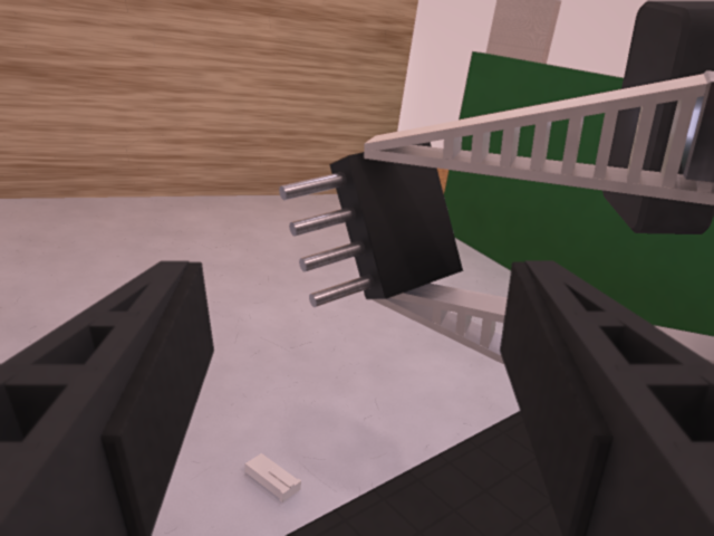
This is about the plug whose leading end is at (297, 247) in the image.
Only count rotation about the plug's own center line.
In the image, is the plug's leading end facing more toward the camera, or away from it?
toward
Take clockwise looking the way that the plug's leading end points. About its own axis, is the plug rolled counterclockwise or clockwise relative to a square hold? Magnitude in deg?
27° clockwise
